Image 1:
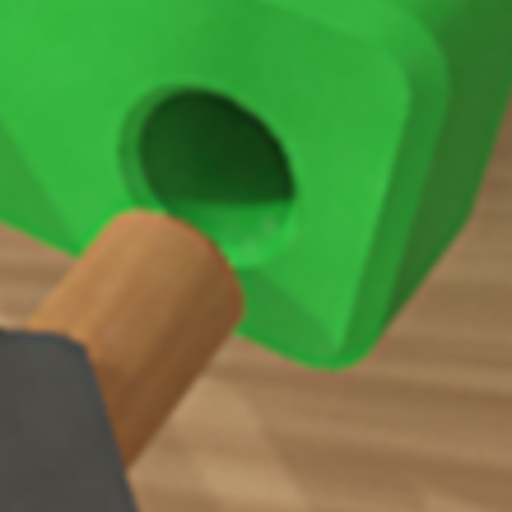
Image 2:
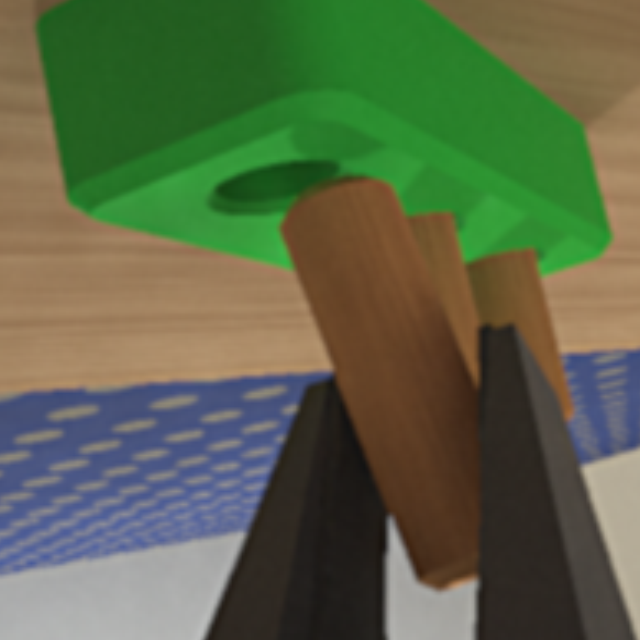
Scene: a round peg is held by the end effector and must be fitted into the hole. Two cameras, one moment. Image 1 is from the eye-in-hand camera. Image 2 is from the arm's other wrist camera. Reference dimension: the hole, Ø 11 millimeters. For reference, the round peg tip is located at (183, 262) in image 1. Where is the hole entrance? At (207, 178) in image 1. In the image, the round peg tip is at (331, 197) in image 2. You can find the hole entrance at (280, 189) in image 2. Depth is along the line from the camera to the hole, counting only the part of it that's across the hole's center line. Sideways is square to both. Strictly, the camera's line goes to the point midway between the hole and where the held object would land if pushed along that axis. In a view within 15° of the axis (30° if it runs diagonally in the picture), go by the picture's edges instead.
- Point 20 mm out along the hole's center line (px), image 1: (31, 359)
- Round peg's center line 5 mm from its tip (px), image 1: (141, 315)
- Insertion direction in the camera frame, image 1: [0.55, -0.58, 0.60]
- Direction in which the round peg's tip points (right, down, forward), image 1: [0.56, -0.68, 0.47]
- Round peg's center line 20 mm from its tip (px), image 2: (418, 413)
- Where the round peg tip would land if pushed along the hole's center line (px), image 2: (325, 169)
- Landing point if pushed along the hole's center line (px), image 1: (202, 241)

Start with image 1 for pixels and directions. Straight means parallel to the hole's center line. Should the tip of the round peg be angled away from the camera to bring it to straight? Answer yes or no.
yes

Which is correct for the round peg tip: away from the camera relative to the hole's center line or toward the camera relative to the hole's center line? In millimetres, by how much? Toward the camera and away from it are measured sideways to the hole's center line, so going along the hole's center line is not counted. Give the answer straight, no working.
Away, 4.2 mm

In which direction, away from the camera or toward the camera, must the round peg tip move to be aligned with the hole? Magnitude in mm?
Toward, 4.2 mm

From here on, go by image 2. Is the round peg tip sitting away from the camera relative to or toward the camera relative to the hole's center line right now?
Toward

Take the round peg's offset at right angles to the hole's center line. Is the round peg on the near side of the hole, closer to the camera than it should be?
Yes
